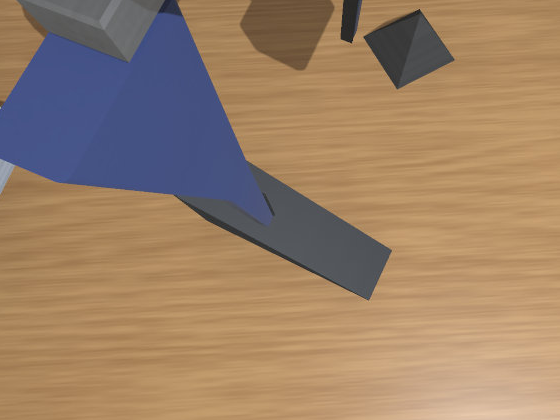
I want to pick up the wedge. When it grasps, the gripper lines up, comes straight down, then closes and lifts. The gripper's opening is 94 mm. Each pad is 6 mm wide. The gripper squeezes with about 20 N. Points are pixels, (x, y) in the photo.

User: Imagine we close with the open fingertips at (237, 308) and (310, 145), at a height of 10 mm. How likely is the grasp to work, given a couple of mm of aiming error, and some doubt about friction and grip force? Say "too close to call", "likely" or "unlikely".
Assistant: likely
